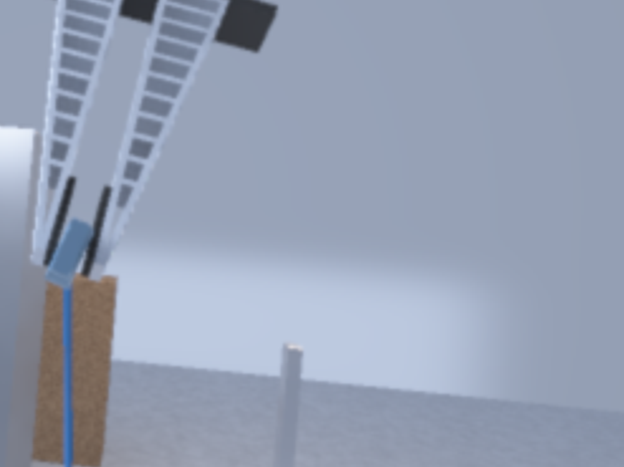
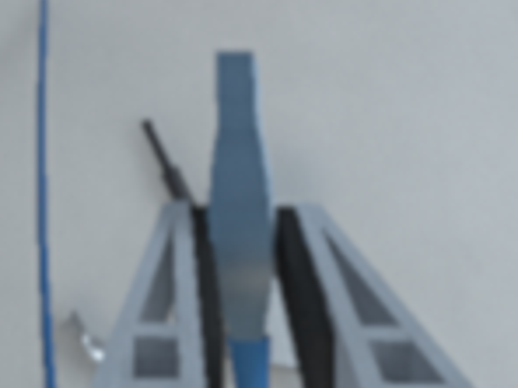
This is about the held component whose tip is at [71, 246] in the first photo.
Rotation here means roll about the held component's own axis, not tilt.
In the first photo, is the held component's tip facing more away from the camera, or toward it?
Toward
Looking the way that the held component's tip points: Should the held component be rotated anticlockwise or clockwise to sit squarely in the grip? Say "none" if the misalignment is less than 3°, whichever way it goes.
Clockwise
